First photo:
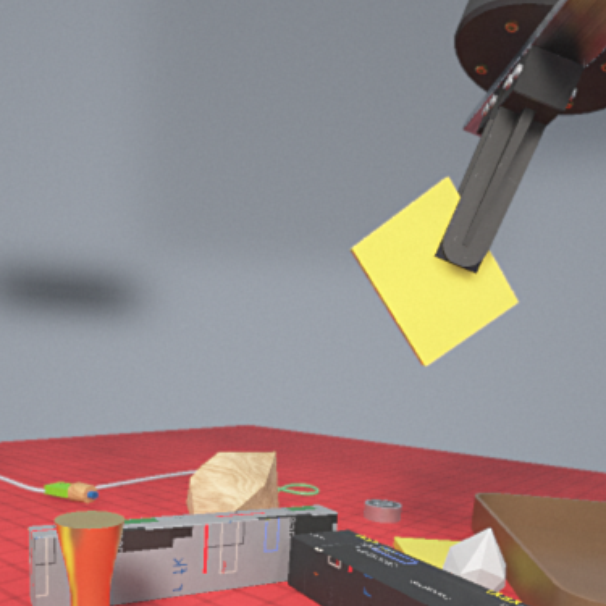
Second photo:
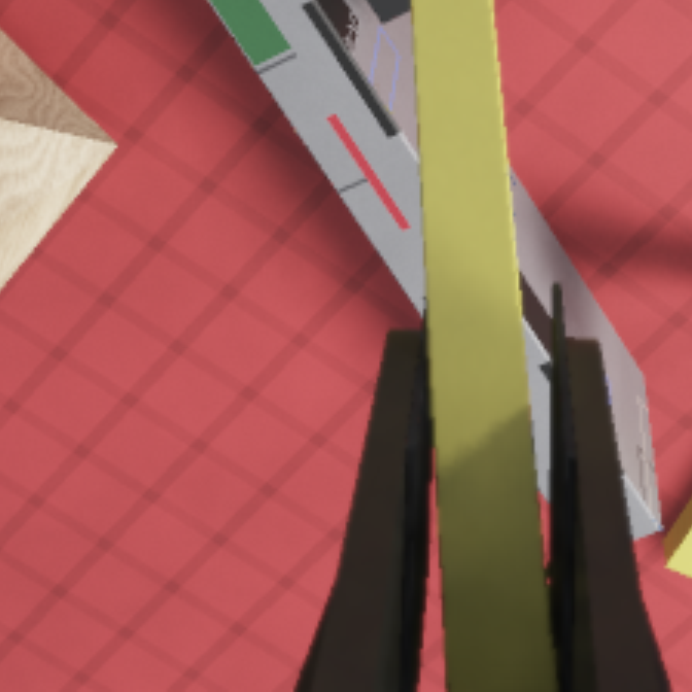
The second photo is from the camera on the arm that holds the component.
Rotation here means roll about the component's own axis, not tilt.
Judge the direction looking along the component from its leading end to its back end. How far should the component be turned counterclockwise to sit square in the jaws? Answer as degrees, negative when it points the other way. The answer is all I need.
7.0
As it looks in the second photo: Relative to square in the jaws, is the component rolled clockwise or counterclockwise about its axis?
Counterclockwise
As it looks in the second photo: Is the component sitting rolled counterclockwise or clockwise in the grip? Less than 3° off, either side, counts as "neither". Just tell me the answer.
Counterclockwise
